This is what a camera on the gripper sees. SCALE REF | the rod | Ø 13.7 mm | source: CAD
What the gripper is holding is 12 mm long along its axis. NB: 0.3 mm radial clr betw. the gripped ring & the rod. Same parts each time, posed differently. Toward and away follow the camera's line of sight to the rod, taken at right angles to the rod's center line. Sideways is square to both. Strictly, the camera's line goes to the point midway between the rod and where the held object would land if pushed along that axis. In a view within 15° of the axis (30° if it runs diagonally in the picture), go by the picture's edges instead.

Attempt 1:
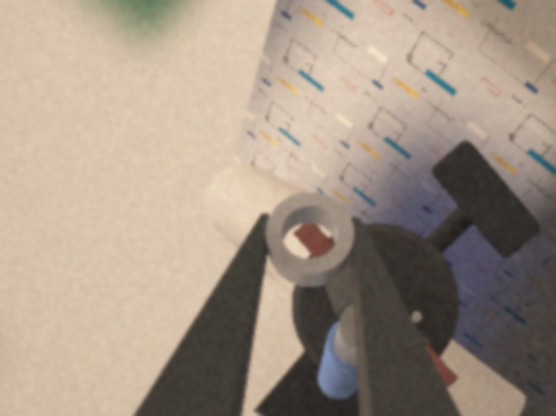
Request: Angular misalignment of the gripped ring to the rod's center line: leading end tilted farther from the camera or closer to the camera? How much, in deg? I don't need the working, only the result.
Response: 0°
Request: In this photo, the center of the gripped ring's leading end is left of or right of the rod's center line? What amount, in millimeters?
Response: 18.9 mm left
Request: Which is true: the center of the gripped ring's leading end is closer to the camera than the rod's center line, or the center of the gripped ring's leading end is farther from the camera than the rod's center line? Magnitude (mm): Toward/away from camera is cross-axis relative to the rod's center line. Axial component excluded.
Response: 18.2 mm farther
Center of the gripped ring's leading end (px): (309, 247)
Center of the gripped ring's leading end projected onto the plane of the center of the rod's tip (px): (309, 247)

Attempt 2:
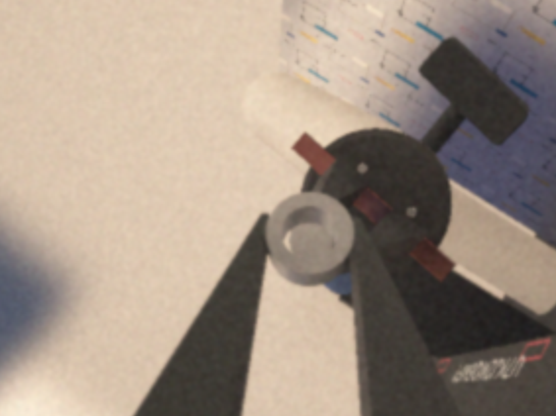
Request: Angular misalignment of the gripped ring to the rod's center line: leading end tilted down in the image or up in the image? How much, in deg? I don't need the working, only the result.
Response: 11° down
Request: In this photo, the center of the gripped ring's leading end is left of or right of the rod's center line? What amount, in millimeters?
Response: 2.4 mm right
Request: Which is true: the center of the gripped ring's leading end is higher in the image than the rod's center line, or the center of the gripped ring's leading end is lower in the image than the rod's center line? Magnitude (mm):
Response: 5.4 mm lower
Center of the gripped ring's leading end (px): (309, 247)
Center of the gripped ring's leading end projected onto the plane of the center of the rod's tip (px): (319, 257)

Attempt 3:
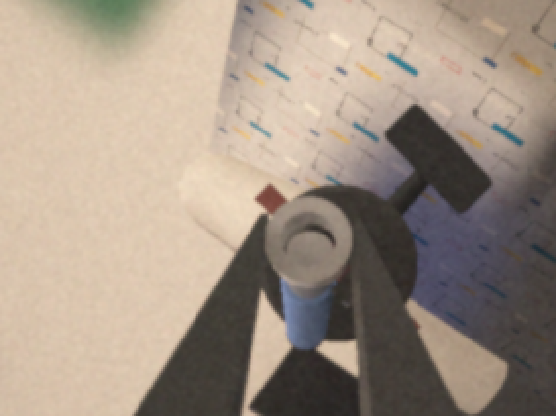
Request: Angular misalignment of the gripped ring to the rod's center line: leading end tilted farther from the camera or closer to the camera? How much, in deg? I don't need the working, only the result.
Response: 8° farther
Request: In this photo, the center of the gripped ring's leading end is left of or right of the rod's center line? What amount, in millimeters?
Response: 0.0 mm
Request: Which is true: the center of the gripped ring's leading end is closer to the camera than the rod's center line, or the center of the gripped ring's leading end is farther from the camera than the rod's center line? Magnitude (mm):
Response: 1.5 mm closer
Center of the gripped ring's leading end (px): (310, 248)
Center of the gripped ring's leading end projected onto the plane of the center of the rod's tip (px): (309, 258)

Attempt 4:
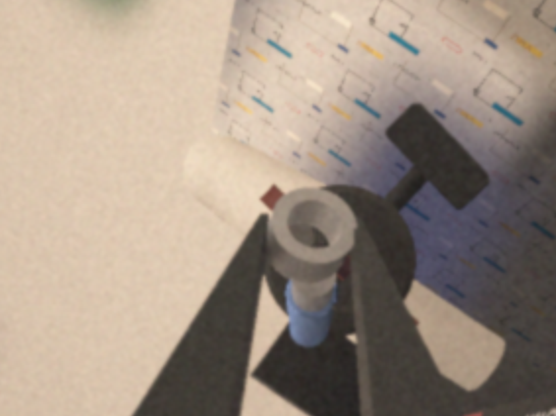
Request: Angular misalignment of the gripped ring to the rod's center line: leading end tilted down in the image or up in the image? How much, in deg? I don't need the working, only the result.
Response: 13° down
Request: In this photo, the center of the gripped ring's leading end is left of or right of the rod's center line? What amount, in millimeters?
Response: 2.9 mm left
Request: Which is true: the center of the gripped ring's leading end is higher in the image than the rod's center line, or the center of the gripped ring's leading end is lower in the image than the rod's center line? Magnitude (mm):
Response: 2.3 mm higher
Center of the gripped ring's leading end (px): (304, 246)
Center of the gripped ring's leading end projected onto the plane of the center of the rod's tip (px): (304, 267)

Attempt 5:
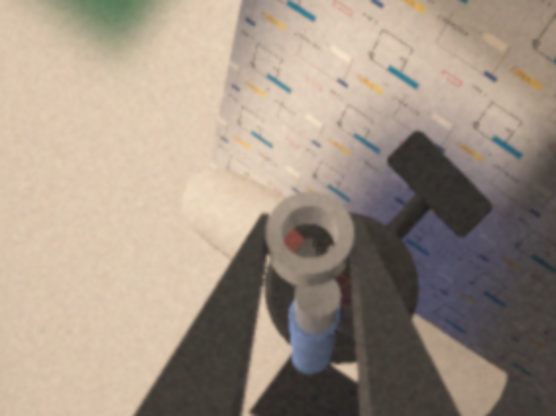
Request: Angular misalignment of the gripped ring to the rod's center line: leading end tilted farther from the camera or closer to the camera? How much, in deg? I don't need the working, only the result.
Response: 0°
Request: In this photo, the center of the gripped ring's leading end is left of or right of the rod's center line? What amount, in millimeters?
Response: 3.4 mm left
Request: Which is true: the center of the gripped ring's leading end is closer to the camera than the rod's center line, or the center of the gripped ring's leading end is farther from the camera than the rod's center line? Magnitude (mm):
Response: 6.9 mm farther
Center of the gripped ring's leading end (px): (309, 247)
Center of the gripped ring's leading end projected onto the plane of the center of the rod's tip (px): (308, 272)

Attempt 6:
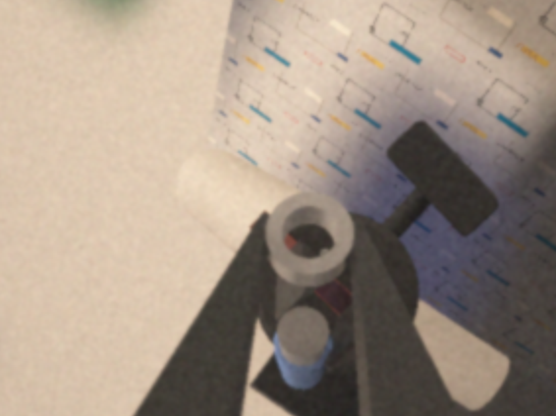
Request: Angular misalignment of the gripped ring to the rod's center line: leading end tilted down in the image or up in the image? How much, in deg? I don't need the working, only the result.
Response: 3° down
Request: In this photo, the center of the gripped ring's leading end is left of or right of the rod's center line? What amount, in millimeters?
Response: 1.5 mm right
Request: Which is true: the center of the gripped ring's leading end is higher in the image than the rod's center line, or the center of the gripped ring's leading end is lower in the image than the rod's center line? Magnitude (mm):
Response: 22.6 mm higher
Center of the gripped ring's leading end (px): (309, 247)
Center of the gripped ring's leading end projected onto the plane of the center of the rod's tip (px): (309, 251)

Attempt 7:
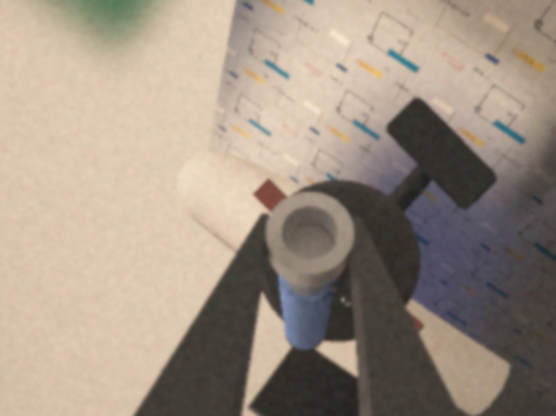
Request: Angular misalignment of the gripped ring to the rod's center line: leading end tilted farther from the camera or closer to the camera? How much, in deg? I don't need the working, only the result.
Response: 0°
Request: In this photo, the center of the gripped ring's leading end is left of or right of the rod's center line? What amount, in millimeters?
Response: 0.0 mm
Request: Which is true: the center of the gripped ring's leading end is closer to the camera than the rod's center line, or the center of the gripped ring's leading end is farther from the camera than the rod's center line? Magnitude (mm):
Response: 0.0 mm
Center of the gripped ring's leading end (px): (309, 247)
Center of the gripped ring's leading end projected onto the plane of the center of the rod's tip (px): (309, 247)

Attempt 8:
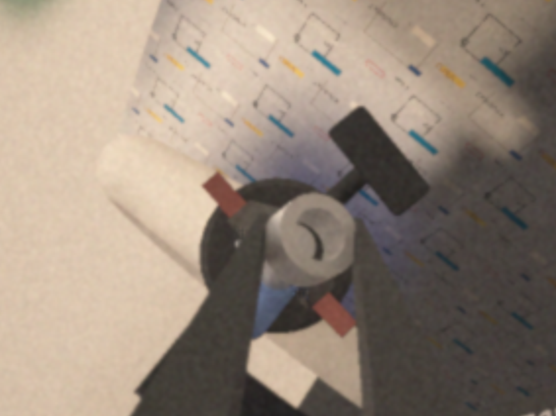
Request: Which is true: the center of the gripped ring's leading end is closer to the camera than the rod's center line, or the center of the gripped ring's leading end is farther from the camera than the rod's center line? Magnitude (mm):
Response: 4.1 mm closer
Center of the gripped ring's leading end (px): (300, 247)
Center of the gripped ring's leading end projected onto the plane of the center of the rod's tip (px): (291, 260)
